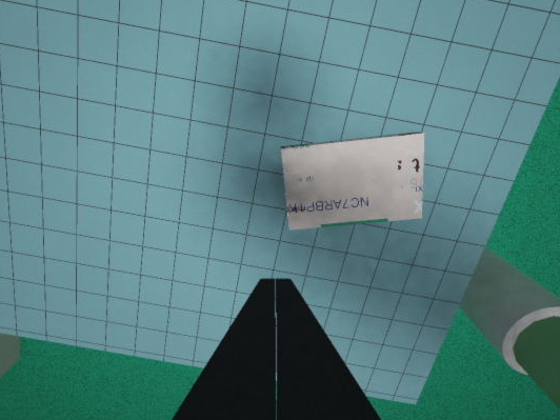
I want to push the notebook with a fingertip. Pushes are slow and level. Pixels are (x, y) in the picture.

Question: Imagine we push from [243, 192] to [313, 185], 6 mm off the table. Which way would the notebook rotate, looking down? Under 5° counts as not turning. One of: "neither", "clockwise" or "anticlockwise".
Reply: neither
